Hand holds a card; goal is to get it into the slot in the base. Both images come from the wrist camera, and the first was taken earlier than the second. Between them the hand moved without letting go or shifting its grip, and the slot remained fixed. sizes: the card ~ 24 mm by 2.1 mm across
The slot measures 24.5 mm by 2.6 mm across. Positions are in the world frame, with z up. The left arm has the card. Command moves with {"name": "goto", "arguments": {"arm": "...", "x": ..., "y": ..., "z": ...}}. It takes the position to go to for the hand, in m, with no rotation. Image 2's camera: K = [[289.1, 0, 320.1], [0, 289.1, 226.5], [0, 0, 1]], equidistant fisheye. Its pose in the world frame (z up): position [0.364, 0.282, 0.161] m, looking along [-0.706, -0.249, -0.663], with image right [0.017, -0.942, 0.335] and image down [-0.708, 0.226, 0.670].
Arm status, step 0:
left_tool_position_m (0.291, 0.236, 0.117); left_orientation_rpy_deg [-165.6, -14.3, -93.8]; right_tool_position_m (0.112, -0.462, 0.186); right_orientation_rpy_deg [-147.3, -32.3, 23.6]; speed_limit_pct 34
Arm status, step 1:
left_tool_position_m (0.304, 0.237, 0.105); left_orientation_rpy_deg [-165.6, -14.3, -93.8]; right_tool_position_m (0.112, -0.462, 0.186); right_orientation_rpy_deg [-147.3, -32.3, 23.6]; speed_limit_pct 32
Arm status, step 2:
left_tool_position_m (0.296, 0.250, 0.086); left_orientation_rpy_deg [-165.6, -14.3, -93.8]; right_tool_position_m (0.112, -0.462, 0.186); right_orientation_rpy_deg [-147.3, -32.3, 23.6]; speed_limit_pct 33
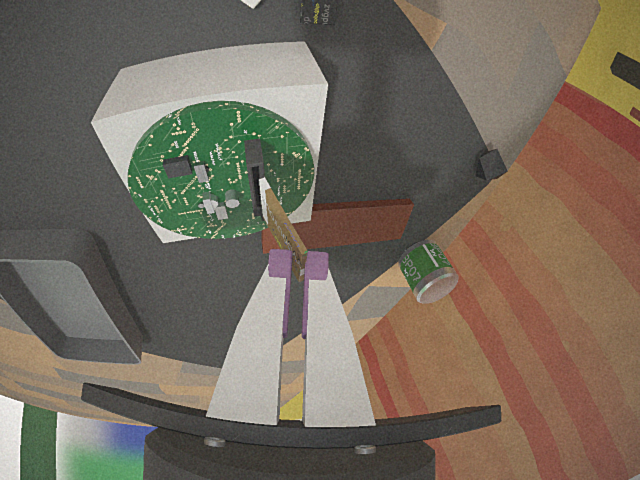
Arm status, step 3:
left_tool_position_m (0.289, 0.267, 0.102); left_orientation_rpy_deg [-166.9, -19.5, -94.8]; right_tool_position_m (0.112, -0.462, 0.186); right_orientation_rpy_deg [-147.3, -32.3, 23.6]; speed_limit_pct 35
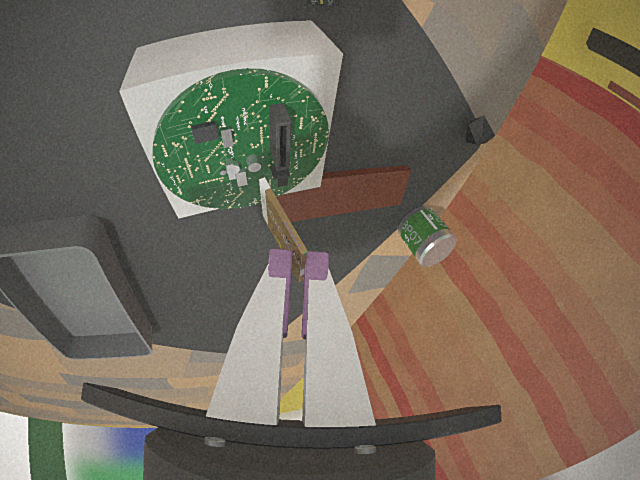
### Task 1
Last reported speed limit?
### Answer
35%
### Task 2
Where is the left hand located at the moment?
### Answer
(0.289, 0.267, 0.102)
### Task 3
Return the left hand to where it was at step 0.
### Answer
{"name": "goto", "arguments": {"arm": "left", "x": 0.291, "y": 0.236, "z": 0.117}}
